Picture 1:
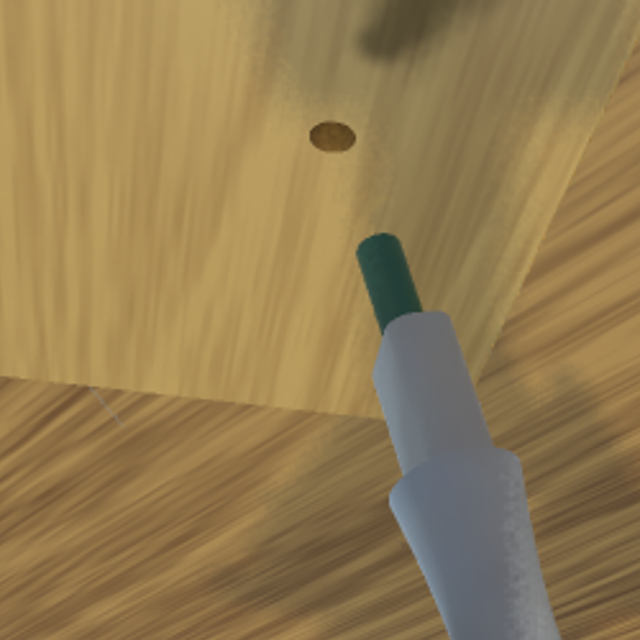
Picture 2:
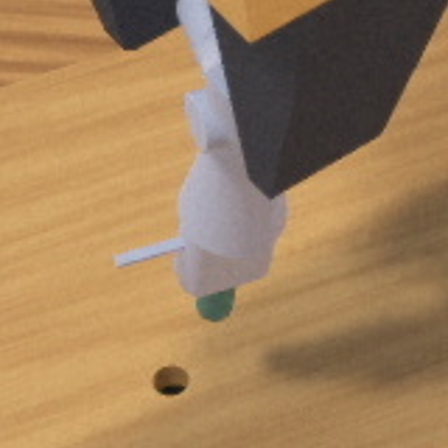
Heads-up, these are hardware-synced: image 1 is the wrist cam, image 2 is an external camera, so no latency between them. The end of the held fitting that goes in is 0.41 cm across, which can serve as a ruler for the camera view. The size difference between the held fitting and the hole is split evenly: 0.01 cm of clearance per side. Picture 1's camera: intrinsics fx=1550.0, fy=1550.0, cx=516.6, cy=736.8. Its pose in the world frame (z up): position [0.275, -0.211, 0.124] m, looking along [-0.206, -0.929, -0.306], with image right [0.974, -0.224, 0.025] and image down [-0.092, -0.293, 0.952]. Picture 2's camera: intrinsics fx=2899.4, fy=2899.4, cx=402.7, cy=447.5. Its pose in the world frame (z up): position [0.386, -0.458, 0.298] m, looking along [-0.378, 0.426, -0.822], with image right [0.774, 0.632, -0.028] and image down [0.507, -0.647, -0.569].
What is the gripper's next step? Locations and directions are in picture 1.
Swing the held fitting's back end 16° left, pivoting on its tip. Move the held fitting 4.2 mm left and 4.9 mm away from the camera. Then slide it straight in.
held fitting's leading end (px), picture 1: [377, 248]
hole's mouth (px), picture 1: [332, 137]
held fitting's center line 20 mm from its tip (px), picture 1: [440, 440]
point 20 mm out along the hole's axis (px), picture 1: [330, 322]
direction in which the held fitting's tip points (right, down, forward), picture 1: [-0.29, -0.91, 0.30]
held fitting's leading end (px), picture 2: [214, 306]
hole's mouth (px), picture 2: [170, 380]
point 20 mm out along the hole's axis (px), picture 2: [153, 274]
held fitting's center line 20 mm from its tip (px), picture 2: [229, 226]
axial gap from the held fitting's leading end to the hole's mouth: 15.4 mm
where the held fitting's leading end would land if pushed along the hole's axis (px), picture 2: [224, 386]
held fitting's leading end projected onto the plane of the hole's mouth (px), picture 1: [378, 103]
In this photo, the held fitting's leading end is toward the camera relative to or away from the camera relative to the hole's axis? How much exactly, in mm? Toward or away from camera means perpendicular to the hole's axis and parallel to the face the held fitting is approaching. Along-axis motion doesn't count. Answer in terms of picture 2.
toward, 2.0 mm
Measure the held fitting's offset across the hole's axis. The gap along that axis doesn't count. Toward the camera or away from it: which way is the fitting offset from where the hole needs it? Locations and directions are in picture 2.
Toward
